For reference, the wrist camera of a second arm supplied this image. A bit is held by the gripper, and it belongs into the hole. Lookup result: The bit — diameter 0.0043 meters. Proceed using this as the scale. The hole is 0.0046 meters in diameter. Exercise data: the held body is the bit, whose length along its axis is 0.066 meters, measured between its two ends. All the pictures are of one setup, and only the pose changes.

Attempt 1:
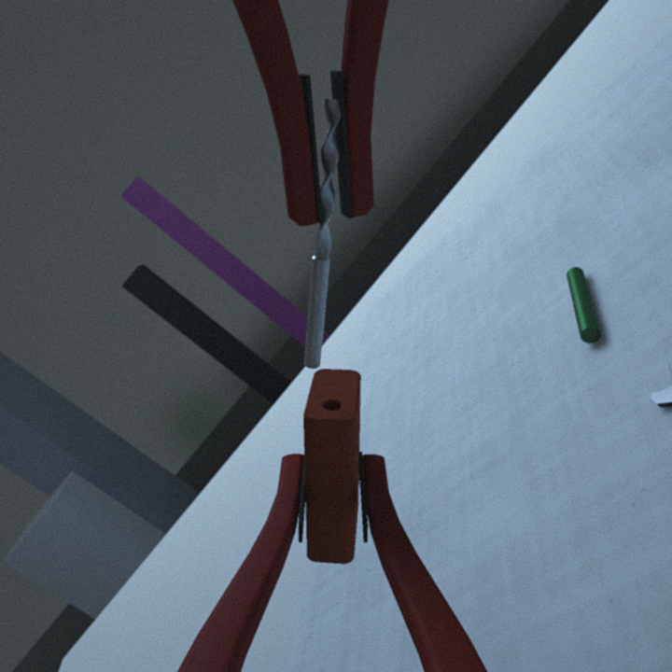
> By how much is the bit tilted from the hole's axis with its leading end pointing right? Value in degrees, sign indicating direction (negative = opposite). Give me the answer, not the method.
-5
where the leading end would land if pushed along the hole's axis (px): [312, 391]
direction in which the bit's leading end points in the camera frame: [-0.09, 0.92, 0.37]

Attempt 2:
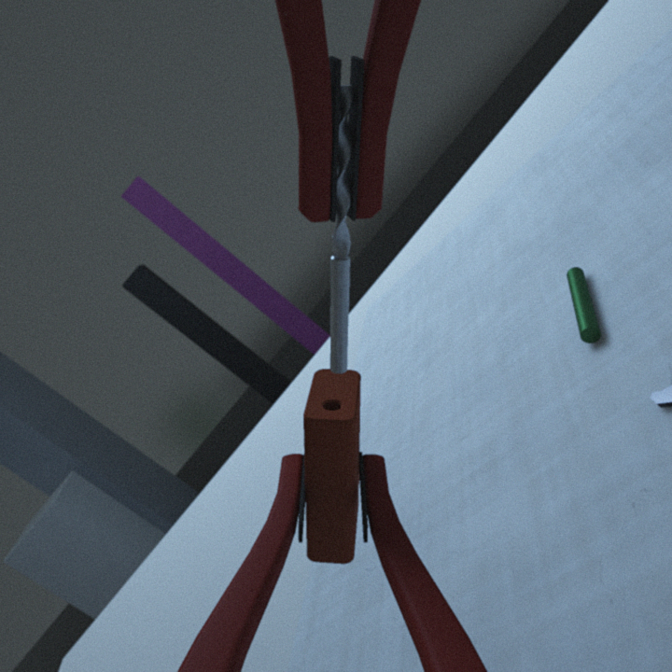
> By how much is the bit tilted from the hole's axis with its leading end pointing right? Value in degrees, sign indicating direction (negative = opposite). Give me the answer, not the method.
-1
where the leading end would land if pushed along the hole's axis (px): [338, 408]
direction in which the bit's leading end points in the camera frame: [-0.01, 0.90, 0.43]

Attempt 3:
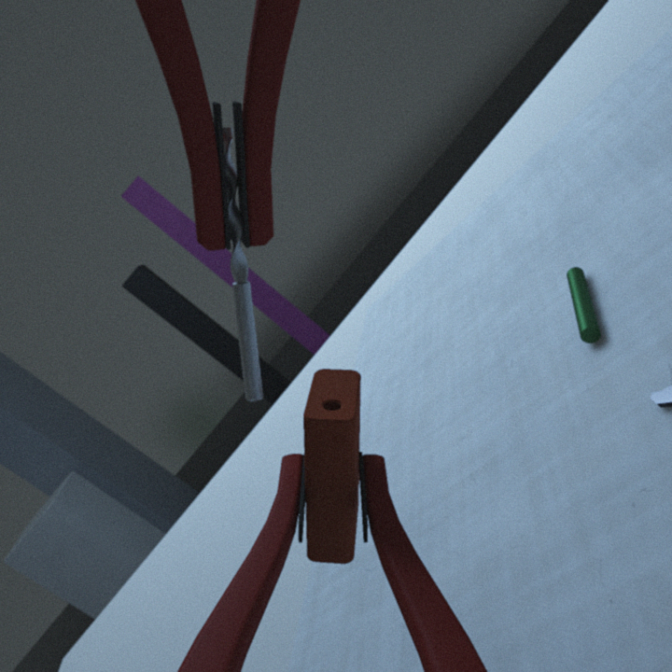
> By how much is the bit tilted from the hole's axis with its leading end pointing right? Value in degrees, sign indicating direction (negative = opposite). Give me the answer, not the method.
4
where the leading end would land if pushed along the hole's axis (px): [255, 410]
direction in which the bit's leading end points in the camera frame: [0.09, 0.98, 0.16]

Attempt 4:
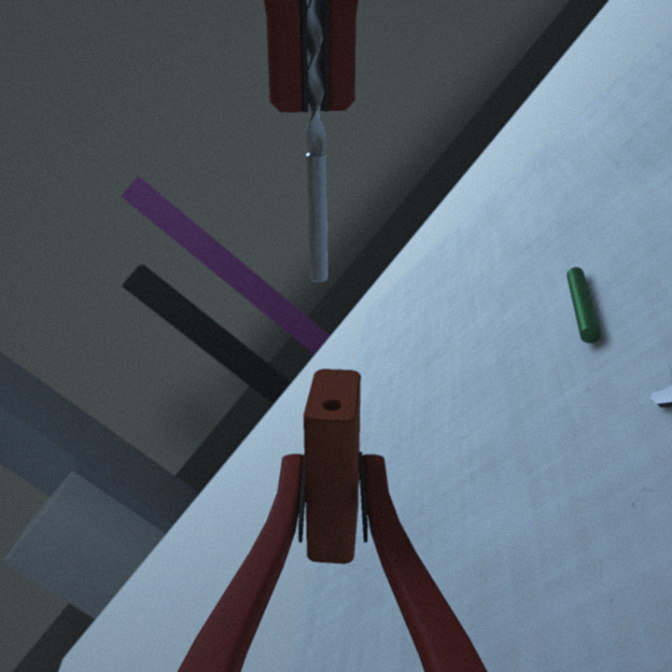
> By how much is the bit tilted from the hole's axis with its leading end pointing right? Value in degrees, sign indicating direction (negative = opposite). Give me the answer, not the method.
1
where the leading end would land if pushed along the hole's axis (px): [320, 398]
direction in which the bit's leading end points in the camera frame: [0.01, 0.91, 0.41]

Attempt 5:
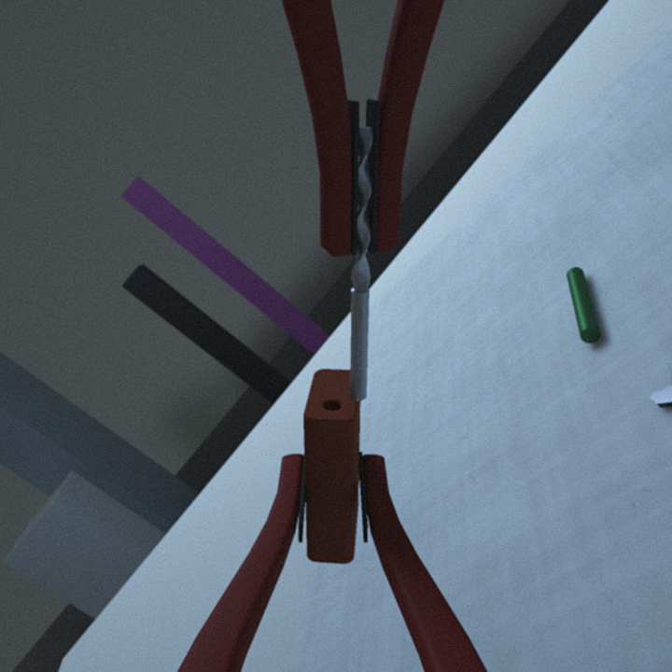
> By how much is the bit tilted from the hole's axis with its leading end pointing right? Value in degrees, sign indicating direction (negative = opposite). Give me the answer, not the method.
0
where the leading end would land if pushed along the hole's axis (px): [358, 406]
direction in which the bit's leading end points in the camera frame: [0.00, 0.91, 0.41]

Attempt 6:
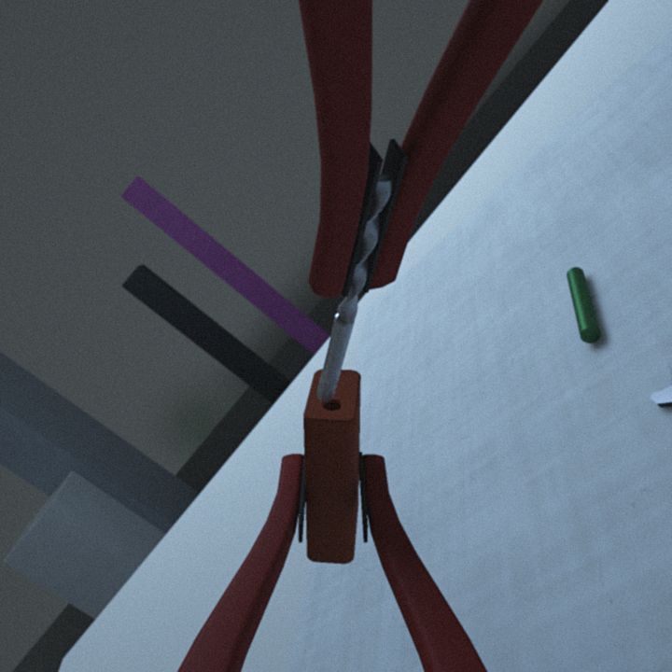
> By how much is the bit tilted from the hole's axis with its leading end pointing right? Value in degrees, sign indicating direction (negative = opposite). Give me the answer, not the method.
-9
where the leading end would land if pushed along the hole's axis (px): [325, 410]
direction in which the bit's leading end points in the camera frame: [-0.16, 0.64, 0.75]

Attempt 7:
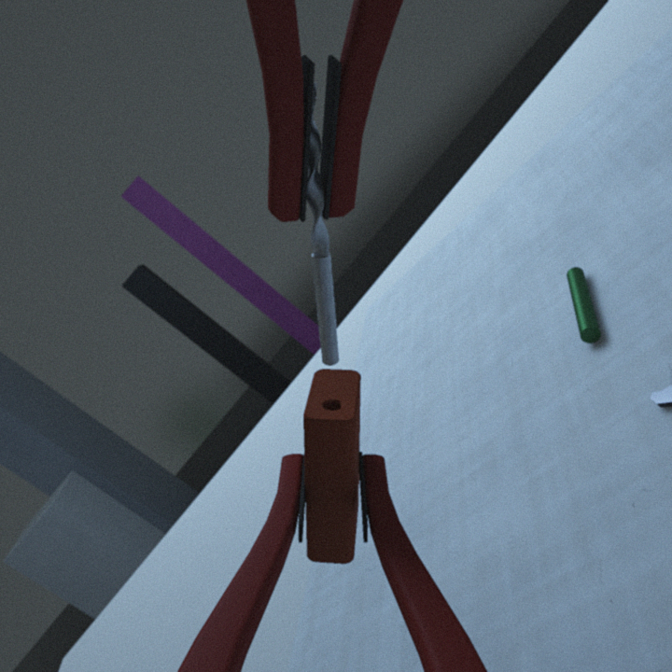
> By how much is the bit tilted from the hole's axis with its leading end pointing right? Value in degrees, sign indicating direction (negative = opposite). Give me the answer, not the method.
4
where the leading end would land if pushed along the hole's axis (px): [330, 402]
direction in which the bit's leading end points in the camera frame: [0.07, 0.86, 0.50]
